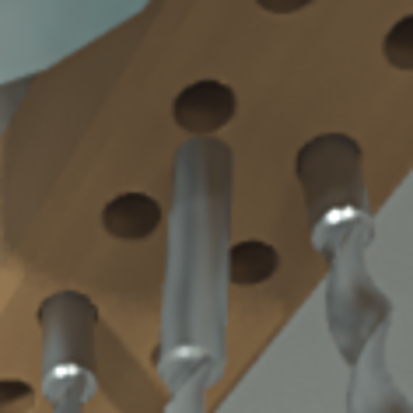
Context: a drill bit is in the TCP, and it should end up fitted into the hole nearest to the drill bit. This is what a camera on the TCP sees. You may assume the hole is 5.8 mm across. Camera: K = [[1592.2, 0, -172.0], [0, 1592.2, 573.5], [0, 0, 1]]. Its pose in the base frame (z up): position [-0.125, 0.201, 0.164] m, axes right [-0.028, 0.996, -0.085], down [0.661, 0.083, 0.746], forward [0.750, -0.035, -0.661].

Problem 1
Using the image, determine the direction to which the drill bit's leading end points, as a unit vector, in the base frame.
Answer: [-0.14, 0.08, -0.99]

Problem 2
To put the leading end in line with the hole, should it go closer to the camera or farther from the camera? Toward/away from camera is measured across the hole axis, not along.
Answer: closer

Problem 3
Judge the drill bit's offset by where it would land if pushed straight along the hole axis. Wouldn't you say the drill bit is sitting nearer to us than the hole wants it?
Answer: No

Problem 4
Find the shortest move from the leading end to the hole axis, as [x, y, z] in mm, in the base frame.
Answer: [-1.8, 0.1, 0.0]

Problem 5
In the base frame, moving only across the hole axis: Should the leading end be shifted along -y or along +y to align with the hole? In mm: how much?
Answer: 0.1 mm +y

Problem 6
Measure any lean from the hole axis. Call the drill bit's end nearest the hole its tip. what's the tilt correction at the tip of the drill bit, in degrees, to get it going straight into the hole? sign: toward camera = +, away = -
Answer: -6.2°

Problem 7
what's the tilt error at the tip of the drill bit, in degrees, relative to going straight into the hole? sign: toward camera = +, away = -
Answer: +6.2°

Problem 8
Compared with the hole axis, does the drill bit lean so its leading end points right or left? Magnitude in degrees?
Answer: 6.8° right

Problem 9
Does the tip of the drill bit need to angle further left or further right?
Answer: Further left
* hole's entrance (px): (204, 109)
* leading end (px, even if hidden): (203, 155)
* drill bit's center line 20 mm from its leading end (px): (194, 311)
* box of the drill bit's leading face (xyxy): [179, 136, 227, 173]
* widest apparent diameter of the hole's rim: 64 px
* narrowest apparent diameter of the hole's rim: 52 px
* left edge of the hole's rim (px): (173, 115)
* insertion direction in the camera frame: [0.09, -0.75, 0.66]
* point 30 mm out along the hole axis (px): (230, 310)
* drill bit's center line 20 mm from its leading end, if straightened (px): (219, 289)
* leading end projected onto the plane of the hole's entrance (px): (199, 125)
